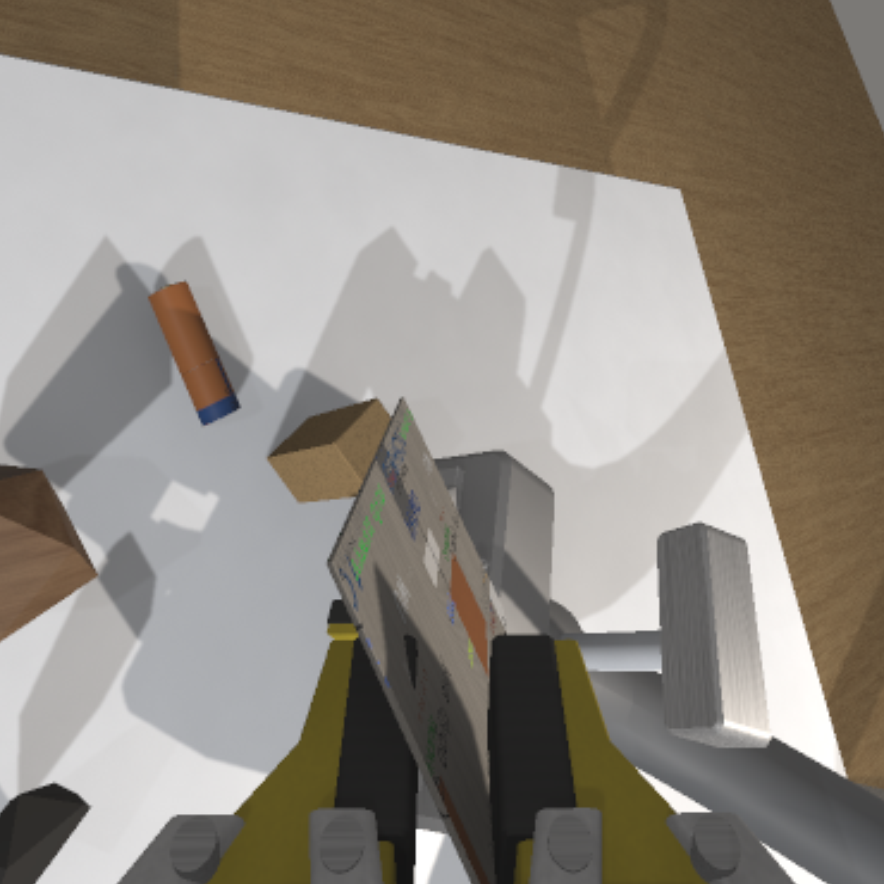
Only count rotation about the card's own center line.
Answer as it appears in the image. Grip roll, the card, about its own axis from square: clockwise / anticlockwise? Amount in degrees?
anticlockwise, 26 degrees
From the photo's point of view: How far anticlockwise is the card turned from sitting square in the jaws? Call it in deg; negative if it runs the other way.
+26
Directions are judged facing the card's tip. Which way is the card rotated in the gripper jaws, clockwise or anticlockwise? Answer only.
clockwise
